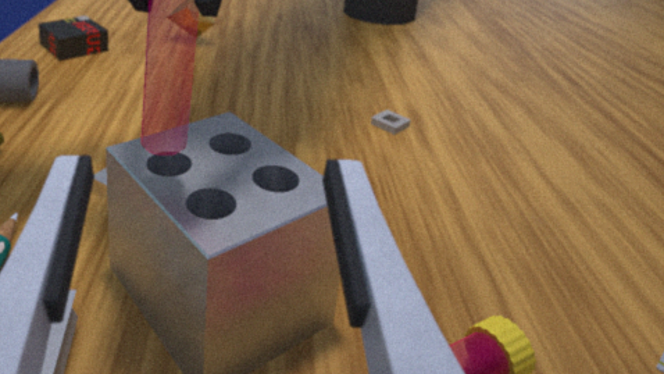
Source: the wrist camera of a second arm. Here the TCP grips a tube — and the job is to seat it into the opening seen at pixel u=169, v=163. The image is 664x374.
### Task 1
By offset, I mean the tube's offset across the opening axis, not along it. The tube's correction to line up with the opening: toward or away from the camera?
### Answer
Away

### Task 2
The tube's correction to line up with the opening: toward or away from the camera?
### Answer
Away

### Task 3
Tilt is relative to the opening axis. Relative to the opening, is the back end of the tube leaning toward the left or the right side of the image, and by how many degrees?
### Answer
Toward the right side, 3 degrees

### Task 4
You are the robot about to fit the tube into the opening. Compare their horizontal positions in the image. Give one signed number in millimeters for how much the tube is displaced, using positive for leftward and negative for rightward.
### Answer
+2.1 mm

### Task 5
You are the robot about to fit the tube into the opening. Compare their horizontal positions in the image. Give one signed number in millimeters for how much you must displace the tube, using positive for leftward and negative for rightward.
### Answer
-2.1 mm
